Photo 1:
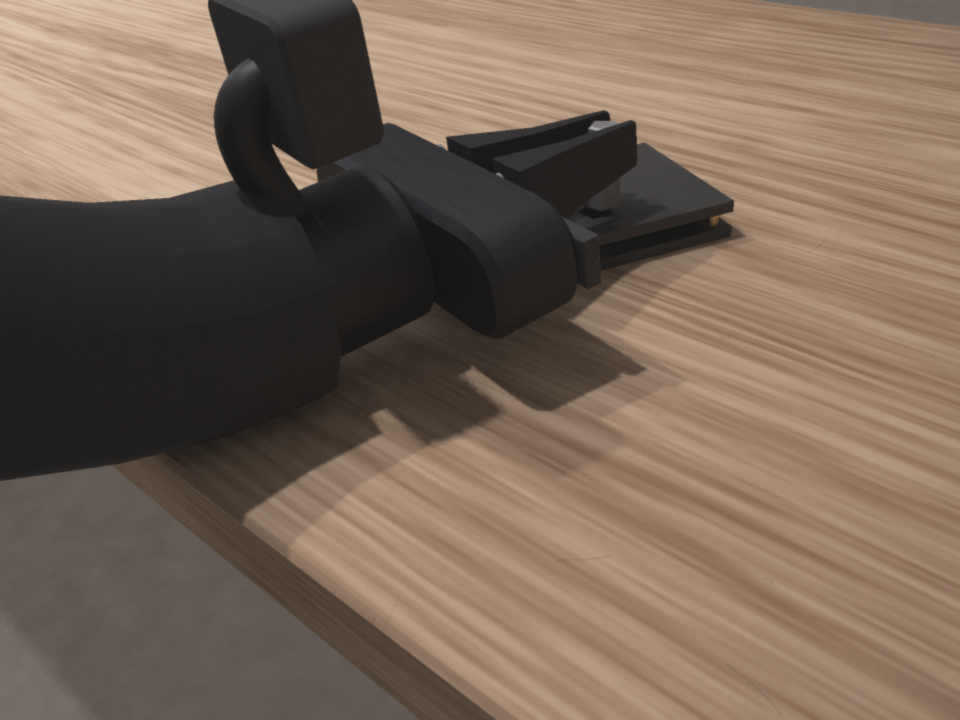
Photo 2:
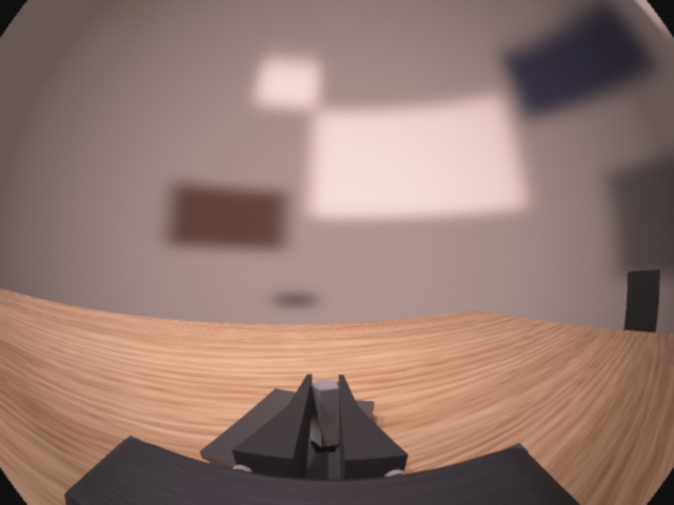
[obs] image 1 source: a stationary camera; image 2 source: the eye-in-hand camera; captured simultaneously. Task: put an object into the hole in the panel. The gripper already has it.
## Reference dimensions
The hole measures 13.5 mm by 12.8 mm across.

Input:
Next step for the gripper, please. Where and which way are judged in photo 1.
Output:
Tilt the object's tail end 4° left and 3° closer to the camera, pivoting on its tip. Twist it 14° clockwise, as seen from its tail end. Shift the object 1.3 mm left. Then guide it straight in.
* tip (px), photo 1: (600, 205)
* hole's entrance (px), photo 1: (596, 210)
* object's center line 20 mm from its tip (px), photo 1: (604, 154)
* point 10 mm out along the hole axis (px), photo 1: (596, 185)
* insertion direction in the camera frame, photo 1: [0.07, 0.82, 0.57]
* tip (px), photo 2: (326, 440)
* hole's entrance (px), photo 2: (325, 444)
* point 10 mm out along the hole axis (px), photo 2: (324, 428)
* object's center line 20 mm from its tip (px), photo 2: (326, 405)
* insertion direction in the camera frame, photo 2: [-0.01, 1.00, -0.08]
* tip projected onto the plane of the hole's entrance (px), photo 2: (326, 443)
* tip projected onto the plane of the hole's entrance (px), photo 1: (600, 209)
